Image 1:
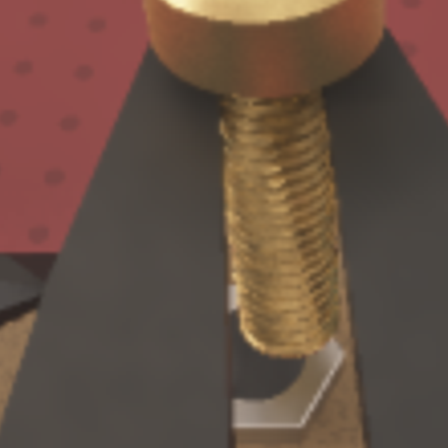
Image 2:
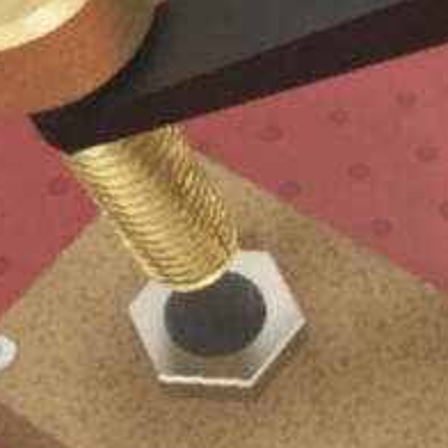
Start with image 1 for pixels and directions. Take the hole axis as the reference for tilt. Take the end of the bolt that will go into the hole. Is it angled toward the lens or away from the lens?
Toward the lens

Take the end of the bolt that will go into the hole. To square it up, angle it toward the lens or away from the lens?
Away from the lens

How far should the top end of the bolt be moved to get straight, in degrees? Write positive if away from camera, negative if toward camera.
-10°

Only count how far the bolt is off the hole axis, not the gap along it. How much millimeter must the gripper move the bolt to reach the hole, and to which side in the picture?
6 mm to the left

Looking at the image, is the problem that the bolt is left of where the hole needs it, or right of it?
It's right of it.

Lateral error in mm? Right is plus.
6 mm
